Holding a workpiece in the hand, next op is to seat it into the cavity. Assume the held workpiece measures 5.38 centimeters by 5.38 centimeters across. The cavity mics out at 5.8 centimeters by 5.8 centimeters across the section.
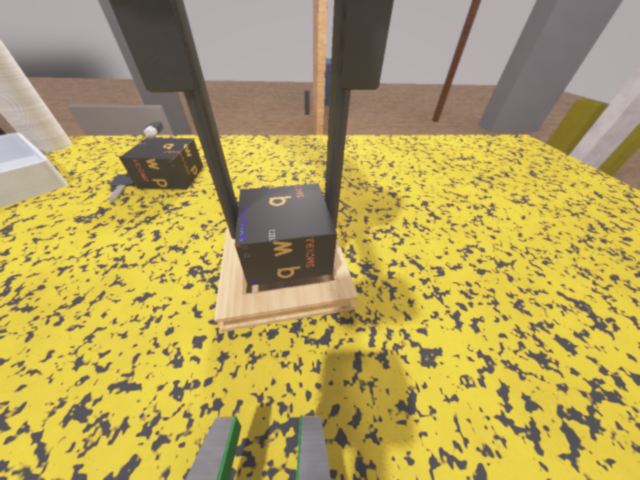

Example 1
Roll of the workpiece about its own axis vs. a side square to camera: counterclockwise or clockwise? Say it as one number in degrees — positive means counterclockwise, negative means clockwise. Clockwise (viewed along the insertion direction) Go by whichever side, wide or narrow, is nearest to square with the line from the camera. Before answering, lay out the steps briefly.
Across its bottom, its midline runs from (248, 254) to (324, 245)
Square to the camera, that would run from (248, 254) to (324, 246)
So it's rolled about 1° counterclockwise
Answer: 1
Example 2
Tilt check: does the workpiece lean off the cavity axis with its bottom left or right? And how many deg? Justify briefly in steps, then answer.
Bottom at (287, 250)
30 mm back along its center line: (284, 216)
If it were straight, that would be at (284, 216)
The difference has a component of 0.1 px right
At about 1.62 px/mm, that's 0.1 / 1.62 = 0.1 mm
Its back end leans asin(0.1 / 30) = 0° that way
Answer: 0°
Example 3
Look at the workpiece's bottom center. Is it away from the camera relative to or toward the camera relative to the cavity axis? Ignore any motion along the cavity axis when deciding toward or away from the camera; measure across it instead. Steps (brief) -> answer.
Bottom at (287, 250), cavity at (287, 252)
Gap along the axis ≈ 4.7 mm
Pushed straight in, it lands at (288, 254)
Its miss has a component of 1.7 px toward the camera
Scale that way ≈ 1.0 px/mm
Offset = 1.7 / 1.0 = 1.7 mm
Answer: toward
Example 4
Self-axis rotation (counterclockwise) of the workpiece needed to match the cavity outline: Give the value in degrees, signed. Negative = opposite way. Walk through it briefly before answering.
Across its bottom, its midline runs from (248, 254) to (324, 245)
Matched to the cavity, that would run from (248, 254) to (324, 245)
So it's rolled about 0°
Answer: 0
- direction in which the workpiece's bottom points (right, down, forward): [-0.03, 0.72, 0.69]
